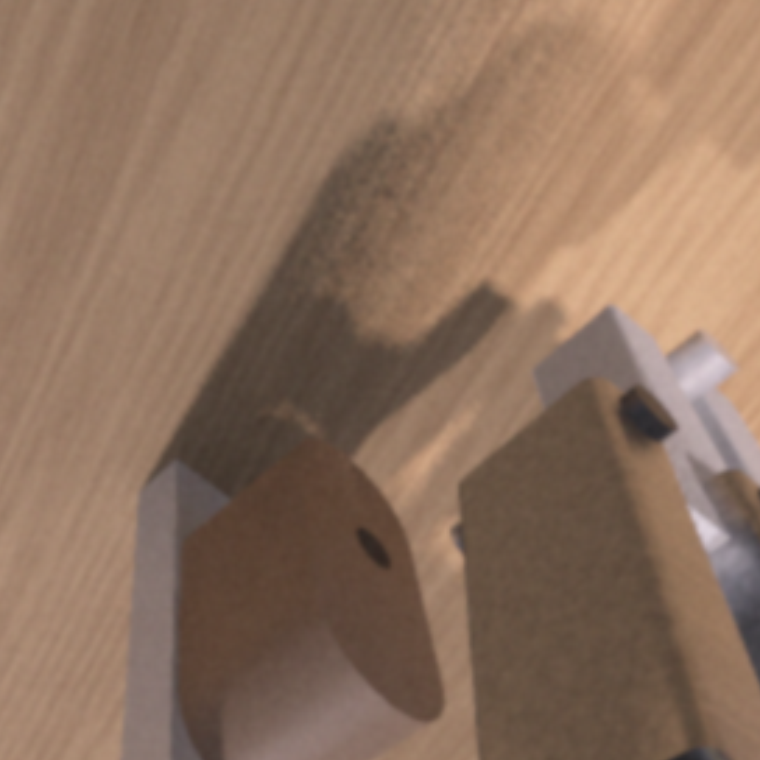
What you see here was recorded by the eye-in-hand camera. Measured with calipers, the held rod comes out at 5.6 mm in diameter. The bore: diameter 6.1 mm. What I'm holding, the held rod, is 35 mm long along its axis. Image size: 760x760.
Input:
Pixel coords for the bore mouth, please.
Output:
[373, 548]
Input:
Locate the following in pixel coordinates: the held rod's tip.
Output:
[466, 545]
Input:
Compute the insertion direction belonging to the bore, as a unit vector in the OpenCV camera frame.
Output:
[-0.67, 0.61, 0.43]
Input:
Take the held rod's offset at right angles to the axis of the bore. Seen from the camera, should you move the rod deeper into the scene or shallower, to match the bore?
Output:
Shallower
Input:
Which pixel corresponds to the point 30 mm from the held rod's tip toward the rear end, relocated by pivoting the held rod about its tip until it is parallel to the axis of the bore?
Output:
[691, 384]
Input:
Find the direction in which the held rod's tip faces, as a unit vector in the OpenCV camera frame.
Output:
[-0.60, 0.63, 0.49]
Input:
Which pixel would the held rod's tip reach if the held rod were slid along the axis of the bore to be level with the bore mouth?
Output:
[409, 587]
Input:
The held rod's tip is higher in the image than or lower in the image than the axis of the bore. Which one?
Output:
lower
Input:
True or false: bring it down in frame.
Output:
False
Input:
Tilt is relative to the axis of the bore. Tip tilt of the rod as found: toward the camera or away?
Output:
As found, the tip is tilted 4.4° away from the camera.
